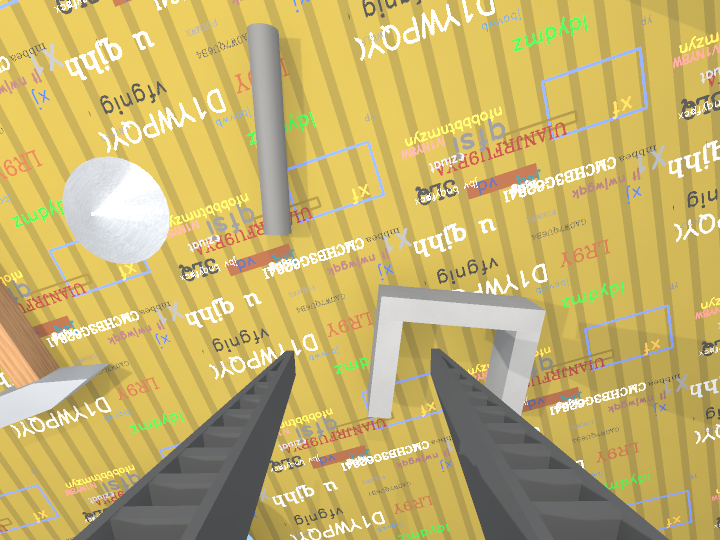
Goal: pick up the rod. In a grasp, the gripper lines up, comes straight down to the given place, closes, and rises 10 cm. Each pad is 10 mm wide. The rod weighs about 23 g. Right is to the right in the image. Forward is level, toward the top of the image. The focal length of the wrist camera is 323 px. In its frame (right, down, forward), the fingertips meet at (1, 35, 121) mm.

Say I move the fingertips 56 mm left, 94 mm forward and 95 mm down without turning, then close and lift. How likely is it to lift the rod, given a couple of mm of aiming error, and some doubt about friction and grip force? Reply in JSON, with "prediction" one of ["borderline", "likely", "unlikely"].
{"prediction": "likely"}

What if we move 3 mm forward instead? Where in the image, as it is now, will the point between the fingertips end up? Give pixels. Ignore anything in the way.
(363, 354)

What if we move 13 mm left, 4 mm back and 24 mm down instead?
(333, 343)

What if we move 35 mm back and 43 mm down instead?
(362, 381)

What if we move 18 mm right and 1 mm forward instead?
(410, 359)

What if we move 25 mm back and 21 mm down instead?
(362, 387)

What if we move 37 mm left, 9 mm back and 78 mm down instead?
(301, 310)

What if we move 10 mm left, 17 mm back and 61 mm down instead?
(344, 335)

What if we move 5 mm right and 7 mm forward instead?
(375, 344)
